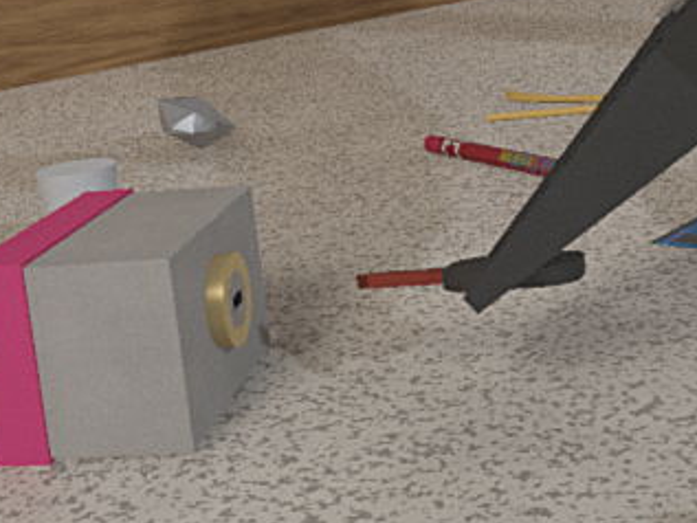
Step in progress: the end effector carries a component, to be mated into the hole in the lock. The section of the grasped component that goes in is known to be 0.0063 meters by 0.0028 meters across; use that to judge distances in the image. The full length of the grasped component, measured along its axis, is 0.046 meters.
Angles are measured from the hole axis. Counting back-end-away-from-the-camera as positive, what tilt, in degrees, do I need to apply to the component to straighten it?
4 degrees
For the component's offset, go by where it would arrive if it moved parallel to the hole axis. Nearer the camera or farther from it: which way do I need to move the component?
Farther from it.
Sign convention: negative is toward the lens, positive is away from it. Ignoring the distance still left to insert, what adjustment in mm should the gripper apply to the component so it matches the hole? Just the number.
3.9
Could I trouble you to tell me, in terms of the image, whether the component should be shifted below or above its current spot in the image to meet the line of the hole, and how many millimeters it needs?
Below, 2.2 mm
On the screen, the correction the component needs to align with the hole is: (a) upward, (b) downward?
(b) downward
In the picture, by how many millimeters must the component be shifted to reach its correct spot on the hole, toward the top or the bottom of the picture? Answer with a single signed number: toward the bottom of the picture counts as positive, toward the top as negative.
+2.2 mm
